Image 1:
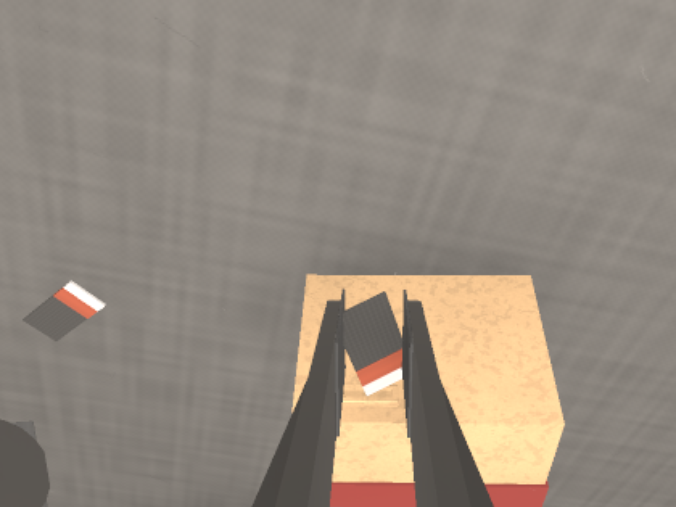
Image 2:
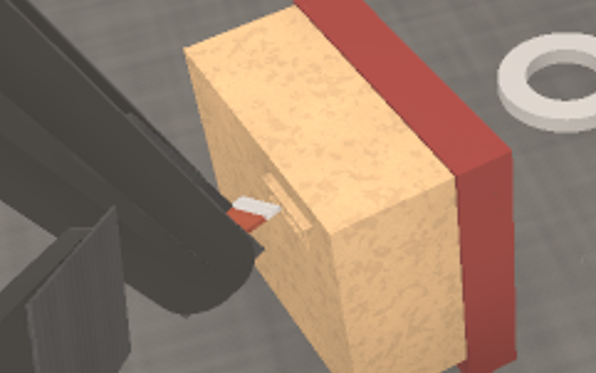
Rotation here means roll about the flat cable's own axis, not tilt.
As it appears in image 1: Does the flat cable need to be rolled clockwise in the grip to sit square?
yes

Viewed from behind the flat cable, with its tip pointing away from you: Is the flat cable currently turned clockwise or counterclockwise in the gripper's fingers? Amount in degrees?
22° counterclockwise
